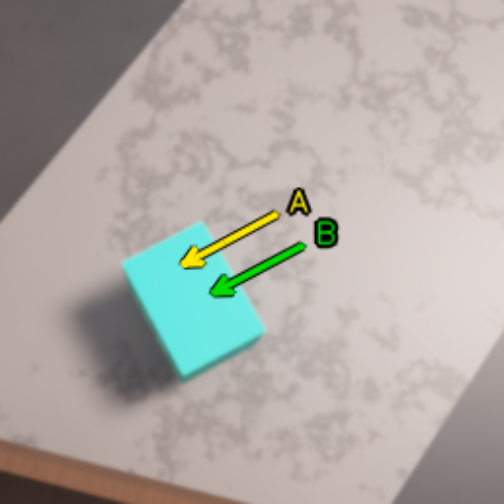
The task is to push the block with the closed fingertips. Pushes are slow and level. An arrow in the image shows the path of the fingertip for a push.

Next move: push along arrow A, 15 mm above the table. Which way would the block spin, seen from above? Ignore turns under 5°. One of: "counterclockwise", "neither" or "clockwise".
counterclockwise

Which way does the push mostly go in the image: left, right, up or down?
left

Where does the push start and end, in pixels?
From (275, 214) to (184, 263)
